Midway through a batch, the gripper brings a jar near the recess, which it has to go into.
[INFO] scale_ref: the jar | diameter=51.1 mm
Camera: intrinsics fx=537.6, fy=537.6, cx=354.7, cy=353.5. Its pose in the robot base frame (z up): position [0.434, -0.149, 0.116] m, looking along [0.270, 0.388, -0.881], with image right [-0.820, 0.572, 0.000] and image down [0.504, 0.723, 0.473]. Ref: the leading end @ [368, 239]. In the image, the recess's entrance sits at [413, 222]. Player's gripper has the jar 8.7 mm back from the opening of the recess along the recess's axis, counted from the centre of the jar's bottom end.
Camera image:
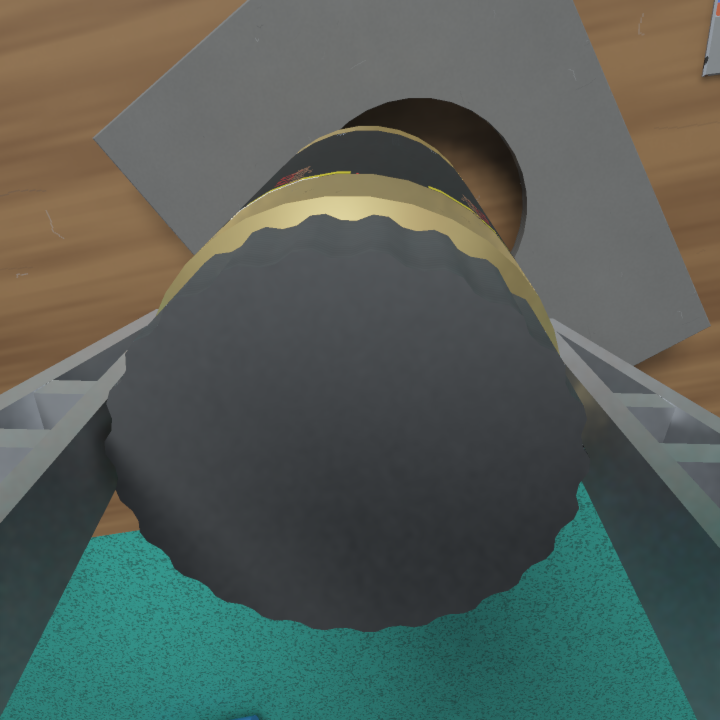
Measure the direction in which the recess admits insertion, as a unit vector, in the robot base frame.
[0.00, 0.00, -1.00]
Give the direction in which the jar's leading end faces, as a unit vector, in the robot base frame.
[-0.04, 0.03, -1.00]
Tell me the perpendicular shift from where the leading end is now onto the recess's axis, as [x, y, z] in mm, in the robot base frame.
[-10.6, 5.1, 0.0]
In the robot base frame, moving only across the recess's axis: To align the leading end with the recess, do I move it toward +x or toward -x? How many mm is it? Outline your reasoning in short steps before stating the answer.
Move to the right ≈ 11.8 mm, along [-0.93, 0.36, 0.00]
Move further from the camera ≈ 1.0 mm, along [0.36, 0.93, 0.00]
x: 11.8 × -0.93 + 1.0 × 0.36 = -10.6 mm
Answer: -x, 10.6 mm
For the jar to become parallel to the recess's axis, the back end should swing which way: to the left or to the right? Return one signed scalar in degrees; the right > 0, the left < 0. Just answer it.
3
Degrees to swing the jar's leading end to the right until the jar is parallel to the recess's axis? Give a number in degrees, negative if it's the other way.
-3
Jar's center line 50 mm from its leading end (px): [358, 329]
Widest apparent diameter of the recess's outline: 231 px
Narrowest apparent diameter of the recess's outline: 220 px
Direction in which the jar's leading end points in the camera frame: [0.05, -0.48, 0.88]
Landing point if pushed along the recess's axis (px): [367, 229]
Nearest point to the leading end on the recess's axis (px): [416, 231]
